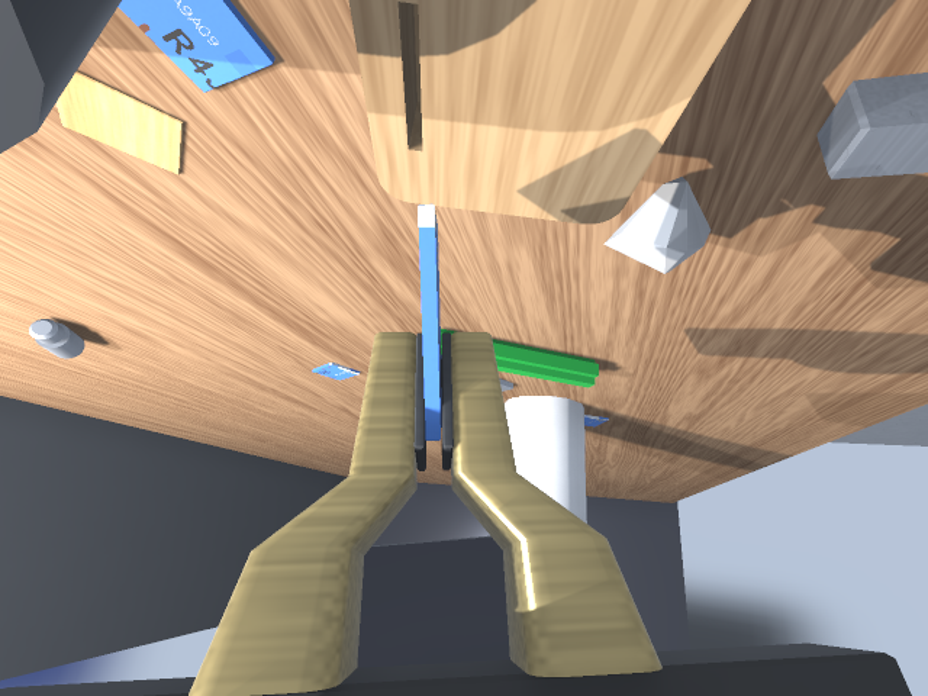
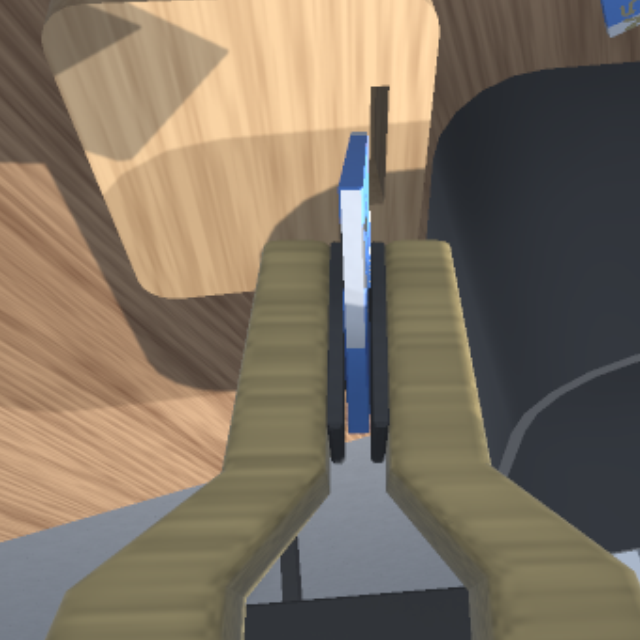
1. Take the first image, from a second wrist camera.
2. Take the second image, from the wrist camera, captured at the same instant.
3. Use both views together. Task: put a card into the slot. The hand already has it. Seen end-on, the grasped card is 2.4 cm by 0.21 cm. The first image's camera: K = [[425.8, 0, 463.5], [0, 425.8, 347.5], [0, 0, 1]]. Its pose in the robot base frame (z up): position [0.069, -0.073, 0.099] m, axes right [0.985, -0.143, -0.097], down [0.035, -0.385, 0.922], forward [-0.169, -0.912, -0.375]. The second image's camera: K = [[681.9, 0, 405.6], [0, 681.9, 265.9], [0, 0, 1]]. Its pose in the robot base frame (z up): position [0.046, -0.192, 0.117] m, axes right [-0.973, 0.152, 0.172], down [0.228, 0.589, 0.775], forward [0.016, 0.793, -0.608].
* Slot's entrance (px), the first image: (412, 89)
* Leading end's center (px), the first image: (429, 215)
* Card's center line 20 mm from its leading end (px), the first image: (433, 342)
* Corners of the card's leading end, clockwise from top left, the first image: (417, 203), (434, 203), (437, 223), (426, 223)
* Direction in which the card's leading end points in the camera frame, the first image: [-0.02, -0.98, -0.18]
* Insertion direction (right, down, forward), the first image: [0.10, -0.92, 0.37]
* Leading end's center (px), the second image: (361, 222)
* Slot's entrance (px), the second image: (378, 150)
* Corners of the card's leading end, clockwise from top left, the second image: (350, 132), (367, 131), (371, 305), (356, 305)
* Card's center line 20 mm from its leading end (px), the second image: (358, 273)
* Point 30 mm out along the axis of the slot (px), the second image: (411, 303)
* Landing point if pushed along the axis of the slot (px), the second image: (344, 125)
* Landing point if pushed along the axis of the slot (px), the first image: (444, 122)
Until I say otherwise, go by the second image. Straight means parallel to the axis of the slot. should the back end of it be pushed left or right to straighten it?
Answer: right
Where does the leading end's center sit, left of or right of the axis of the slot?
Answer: Left
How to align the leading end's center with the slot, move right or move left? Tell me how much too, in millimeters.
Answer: 4.4 mm right
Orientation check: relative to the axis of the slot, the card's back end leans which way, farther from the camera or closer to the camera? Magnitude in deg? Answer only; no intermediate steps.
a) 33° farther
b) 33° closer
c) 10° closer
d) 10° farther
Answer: b
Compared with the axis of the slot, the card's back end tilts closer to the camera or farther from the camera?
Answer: Closer
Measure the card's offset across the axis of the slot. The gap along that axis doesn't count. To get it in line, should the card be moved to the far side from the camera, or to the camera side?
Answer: To the far side from the camera, 6.2 mm.
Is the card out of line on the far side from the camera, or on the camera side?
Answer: On the camera side, 6.2 mm.
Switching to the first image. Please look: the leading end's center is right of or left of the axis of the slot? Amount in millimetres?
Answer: 6.1 mm right
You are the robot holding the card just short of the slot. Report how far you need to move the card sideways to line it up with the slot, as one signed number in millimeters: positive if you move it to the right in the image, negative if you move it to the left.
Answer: -6.1 mm
